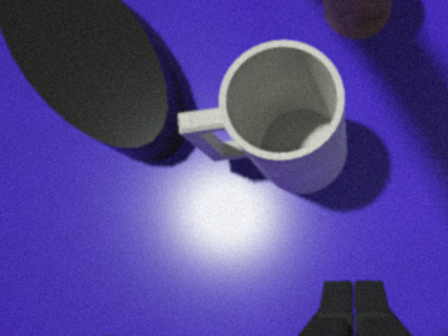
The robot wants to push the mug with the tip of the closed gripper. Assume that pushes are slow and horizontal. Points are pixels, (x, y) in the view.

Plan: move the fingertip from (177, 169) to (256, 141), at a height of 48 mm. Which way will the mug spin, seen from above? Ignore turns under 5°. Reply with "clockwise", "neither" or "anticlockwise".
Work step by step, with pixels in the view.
In the view, it goes mostly right.
The center of mass is at (284, 132).
The push's line passes through the center of mass.
Pushing right, through the center of mass, slides it with almost no turn.
Answer: neither
